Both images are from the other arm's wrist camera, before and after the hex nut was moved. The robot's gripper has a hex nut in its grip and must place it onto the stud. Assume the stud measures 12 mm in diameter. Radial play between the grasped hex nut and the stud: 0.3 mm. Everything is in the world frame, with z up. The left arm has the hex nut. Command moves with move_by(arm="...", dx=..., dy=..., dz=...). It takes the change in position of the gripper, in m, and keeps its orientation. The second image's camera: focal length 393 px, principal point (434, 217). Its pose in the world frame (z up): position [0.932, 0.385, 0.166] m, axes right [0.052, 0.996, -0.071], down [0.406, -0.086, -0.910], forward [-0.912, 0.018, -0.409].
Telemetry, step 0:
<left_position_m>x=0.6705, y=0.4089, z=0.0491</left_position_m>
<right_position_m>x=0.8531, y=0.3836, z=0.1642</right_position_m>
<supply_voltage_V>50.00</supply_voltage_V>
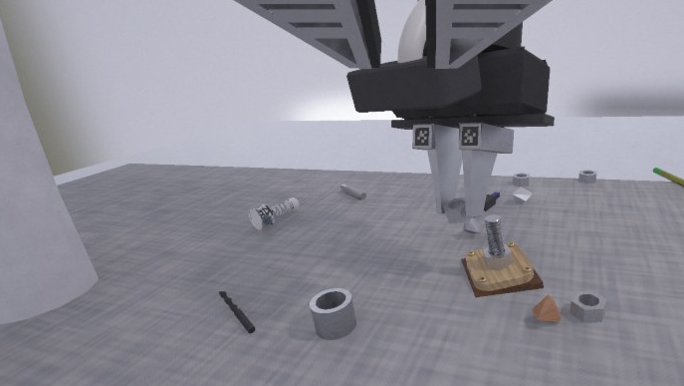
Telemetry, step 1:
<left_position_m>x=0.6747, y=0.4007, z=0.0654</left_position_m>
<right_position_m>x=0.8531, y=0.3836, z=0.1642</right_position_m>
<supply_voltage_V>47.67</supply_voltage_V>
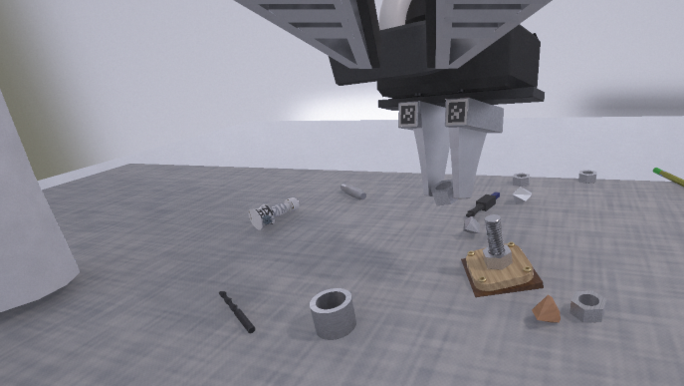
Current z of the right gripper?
0.1642

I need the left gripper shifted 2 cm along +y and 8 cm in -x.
move_by(arm="left", dx=-0.0800, dy=0.0200, dz=0.0000)
